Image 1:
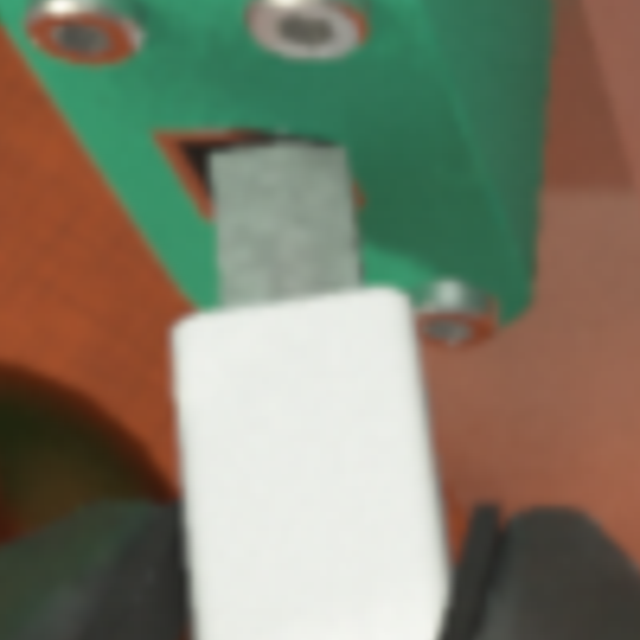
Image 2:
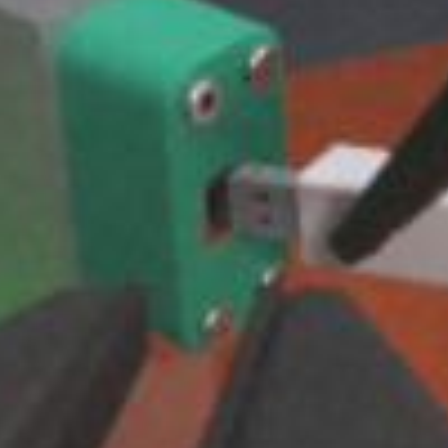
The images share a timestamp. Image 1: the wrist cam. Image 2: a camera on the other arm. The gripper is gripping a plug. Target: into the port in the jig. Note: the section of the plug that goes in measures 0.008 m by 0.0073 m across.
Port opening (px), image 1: (263, 175)
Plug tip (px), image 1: (286, 184)
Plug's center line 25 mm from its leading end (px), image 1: (327, 578)
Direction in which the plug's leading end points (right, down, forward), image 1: [-0.17, -0.80, 0.58]
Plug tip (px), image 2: (242, 193)
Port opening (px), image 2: (226, 202)
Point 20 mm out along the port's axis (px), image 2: (339, 254)
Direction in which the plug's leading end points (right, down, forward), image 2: [-0.91, -0.09, 0.41]
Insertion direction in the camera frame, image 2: [-0.80, -0.30, 0.52]
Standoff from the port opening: 1.3 mm
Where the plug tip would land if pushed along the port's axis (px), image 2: (235, 190)
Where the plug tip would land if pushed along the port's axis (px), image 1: (288, 165)
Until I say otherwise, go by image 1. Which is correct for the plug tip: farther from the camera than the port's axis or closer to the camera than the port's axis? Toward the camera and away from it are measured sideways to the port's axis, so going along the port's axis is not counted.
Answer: Closer
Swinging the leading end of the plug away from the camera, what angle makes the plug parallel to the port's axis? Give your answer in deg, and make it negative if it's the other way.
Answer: -11
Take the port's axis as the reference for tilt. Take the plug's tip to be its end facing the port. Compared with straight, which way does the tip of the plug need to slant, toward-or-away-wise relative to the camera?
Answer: Toward the camera
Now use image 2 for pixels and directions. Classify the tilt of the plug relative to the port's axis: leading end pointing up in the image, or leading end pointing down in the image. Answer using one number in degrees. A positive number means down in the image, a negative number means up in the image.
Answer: +14
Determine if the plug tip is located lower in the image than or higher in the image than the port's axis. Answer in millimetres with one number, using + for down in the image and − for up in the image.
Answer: -2.0
